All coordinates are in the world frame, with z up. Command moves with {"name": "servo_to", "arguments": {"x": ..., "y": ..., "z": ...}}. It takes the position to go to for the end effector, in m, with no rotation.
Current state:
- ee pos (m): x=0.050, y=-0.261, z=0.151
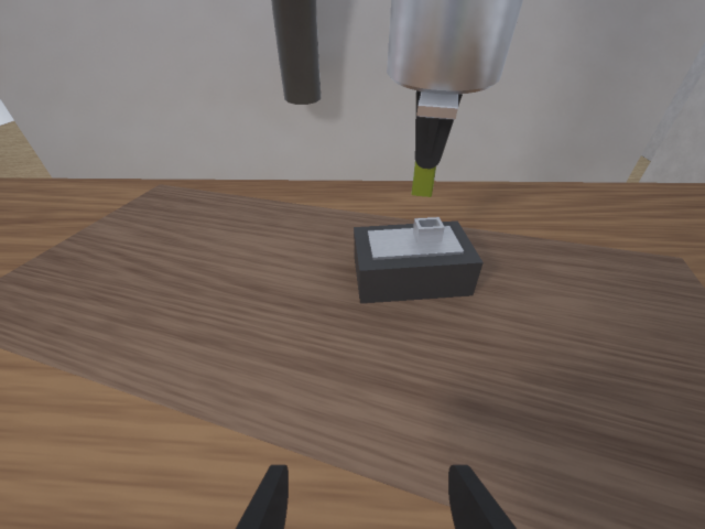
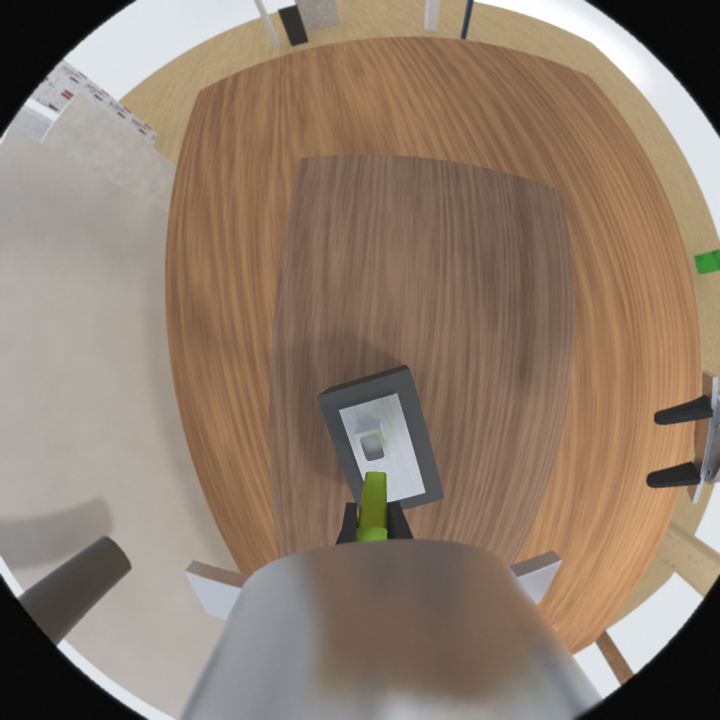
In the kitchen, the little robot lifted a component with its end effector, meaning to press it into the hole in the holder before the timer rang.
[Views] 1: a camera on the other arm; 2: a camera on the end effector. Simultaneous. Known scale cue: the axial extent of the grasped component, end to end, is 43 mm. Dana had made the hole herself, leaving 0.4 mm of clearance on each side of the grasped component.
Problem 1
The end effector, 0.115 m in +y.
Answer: {"name": "servo_to", "arguments": {"x": 0.050, "y": -0.146, "z": 0.151}}
